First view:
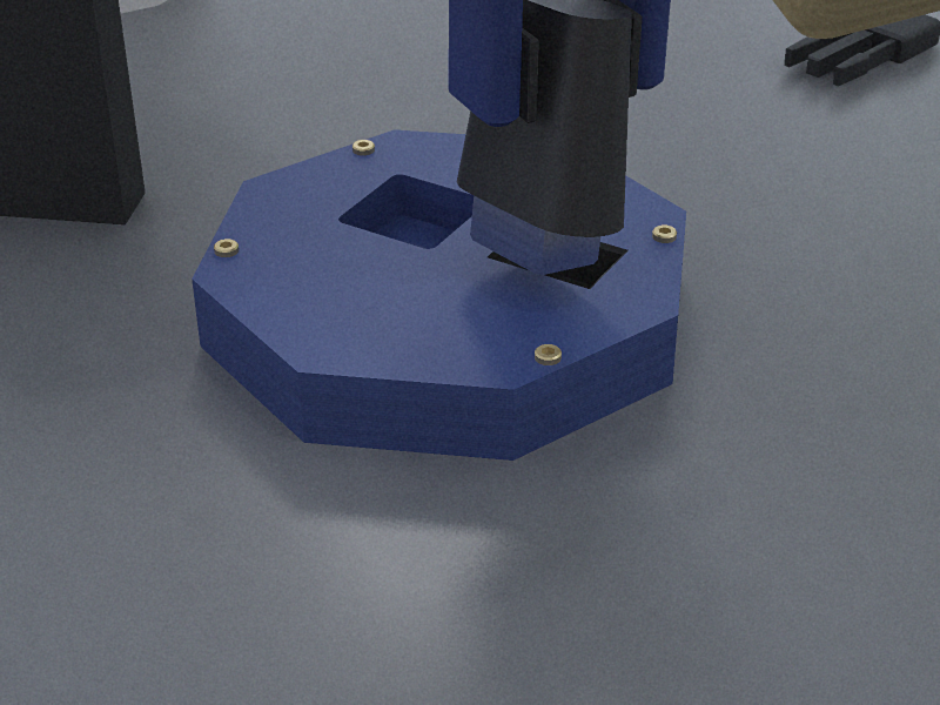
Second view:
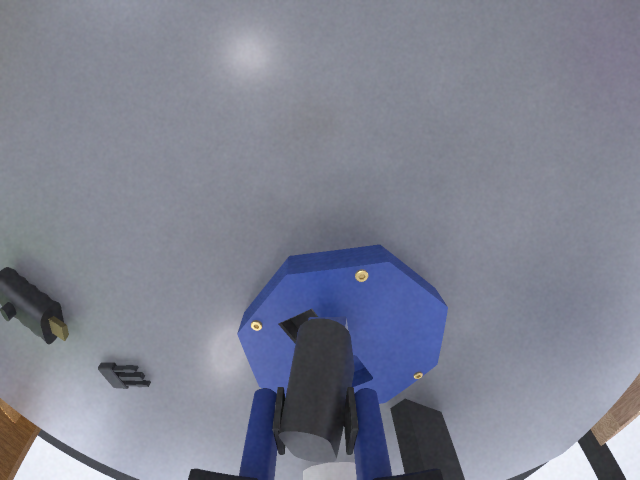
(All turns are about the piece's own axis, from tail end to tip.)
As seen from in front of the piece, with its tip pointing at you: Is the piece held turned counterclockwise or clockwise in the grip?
Clockwise
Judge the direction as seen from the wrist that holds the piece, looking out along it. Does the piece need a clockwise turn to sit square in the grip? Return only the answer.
Yes
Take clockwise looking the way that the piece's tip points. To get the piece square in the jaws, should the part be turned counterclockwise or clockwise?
Clockwise
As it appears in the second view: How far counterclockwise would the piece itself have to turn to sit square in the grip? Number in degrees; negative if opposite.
-10
